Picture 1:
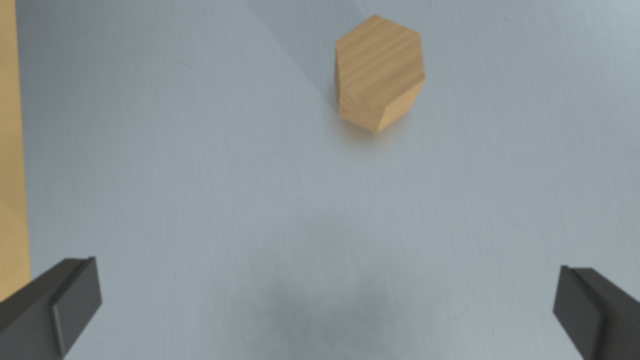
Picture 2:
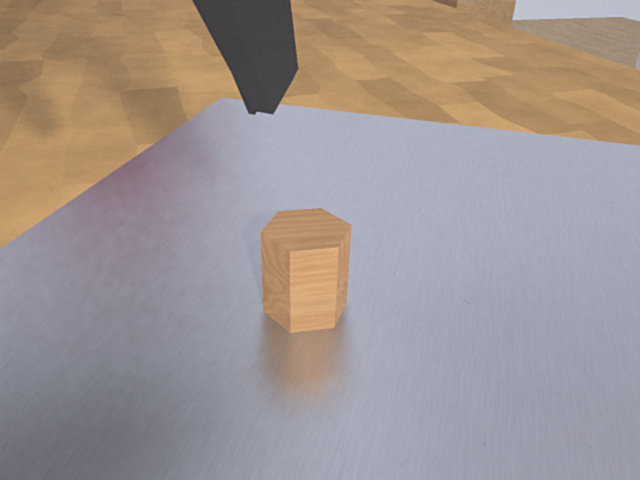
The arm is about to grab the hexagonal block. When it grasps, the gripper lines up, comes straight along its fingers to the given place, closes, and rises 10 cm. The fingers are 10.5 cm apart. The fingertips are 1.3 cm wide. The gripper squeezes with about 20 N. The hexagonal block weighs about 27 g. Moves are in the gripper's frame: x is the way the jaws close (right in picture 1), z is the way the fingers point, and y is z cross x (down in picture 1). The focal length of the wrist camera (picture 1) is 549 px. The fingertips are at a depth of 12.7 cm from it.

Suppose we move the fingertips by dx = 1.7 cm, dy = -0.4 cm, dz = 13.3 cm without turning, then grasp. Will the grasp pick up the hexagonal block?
No.

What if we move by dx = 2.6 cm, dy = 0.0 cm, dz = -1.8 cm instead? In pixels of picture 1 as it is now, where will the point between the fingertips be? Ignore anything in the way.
[458, 335]

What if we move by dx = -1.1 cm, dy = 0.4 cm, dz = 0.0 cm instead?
[278, 297]
